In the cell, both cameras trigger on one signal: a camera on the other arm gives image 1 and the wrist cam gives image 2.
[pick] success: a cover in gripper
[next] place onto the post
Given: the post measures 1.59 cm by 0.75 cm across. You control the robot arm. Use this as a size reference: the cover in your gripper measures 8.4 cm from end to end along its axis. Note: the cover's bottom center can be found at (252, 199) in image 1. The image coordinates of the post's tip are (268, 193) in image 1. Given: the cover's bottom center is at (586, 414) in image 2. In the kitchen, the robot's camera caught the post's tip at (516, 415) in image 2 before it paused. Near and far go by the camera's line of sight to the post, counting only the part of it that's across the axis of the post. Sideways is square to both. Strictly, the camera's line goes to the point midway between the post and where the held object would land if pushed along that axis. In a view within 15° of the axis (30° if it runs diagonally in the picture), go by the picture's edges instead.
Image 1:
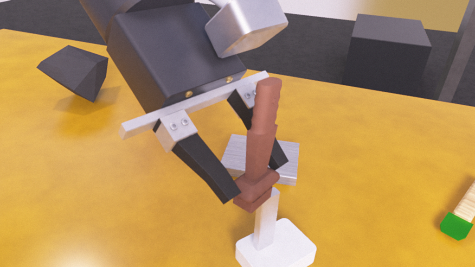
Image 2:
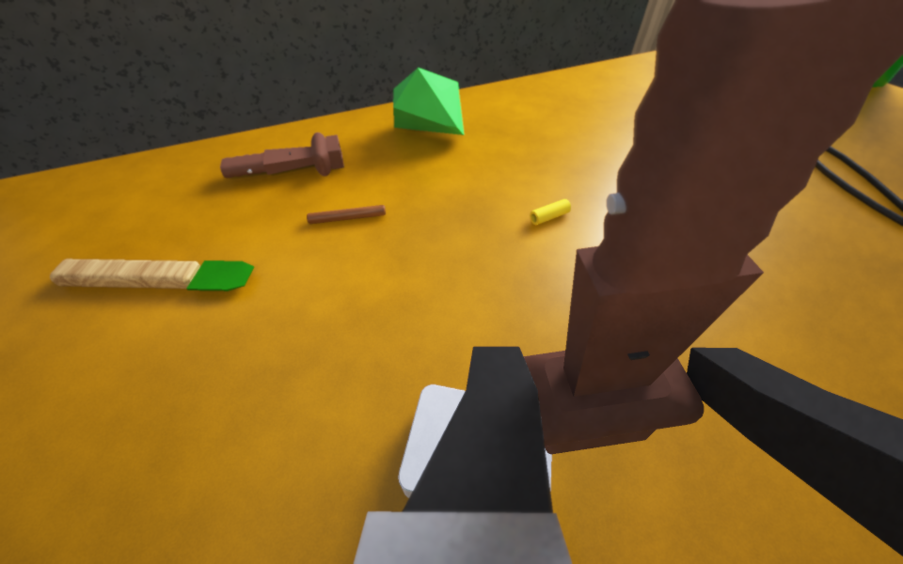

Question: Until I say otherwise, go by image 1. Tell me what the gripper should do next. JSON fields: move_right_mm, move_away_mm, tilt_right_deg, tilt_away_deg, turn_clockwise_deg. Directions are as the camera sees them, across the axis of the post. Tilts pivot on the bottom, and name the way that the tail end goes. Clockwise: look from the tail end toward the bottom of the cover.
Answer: {"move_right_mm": 10.9, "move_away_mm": 12.1, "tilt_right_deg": -3, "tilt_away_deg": -4, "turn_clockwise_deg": 19}
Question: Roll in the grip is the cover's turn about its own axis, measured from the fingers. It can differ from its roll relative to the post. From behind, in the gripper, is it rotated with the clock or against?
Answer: against
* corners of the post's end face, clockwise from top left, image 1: (256, 194), (274, 186), (280, 192), (262, 200)
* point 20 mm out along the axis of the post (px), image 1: (271, 171)
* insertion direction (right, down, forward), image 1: [-0.04, 0.85, 0.53]
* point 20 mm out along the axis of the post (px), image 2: (529, 380)
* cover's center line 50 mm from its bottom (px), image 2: (653, 282)
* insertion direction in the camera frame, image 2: [0.00, 0.65, 0.76]
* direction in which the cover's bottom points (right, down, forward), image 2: [0.08, 0.65, 0.75]
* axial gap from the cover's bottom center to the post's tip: 3.8 mm
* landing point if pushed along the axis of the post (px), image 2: (582, 420)
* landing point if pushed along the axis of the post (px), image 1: (251, 203)
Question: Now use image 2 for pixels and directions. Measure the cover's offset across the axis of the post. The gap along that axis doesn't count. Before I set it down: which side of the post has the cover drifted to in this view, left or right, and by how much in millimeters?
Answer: Right, 13.9 millimeters
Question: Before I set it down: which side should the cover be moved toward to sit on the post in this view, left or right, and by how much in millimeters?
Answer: Left, 13.9 millimeters
